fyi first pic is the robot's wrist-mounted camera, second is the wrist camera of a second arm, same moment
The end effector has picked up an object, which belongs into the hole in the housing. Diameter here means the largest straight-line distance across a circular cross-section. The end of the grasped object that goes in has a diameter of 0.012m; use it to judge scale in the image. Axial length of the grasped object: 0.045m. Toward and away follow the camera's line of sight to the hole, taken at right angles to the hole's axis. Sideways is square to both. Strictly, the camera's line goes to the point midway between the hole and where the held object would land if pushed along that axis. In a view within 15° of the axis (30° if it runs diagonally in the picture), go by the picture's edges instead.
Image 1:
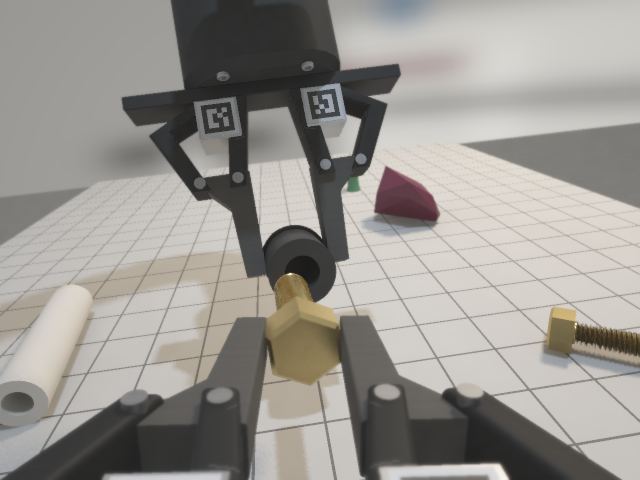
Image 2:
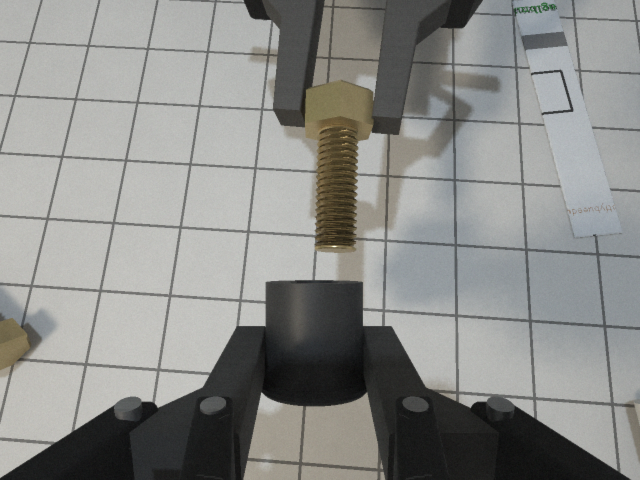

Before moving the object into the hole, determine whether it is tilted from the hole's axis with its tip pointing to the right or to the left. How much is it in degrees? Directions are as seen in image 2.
Left, 2 deg
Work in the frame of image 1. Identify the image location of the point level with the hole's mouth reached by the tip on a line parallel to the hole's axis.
(288, 282)
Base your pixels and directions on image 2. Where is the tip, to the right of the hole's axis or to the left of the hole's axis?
Right
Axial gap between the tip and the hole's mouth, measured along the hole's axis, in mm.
8 mm
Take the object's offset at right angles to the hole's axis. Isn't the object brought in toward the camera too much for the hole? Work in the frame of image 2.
No
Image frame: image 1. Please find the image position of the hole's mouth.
(302, 272)
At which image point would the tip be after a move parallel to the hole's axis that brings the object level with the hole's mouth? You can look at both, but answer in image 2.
(335, 281)
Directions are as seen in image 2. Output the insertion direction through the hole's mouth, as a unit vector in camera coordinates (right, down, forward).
[0.00, 1.00, -0.07]
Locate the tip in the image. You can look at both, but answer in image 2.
(335, 250)
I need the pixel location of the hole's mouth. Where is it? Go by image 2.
(314, 281)
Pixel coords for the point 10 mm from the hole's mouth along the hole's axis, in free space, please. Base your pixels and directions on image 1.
(306, 279)
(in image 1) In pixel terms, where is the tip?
(290, 288)
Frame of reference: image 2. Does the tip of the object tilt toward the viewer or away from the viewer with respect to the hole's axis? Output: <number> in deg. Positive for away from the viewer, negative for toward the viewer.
-5
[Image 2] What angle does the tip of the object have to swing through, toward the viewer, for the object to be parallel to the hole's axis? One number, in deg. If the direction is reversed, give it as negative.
-5
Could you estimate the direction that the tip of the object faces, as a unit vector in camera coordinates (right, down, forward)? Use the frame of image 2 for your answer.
[-0.03, 0.99, -0.15]
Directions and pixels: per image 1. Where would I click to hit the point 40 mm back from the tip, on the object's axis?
(303, 342)
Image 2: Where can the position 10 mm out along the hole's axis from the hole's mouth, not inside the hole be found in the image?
(314, 244)
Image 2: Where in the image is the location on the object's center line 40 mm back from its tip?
(338, 112)
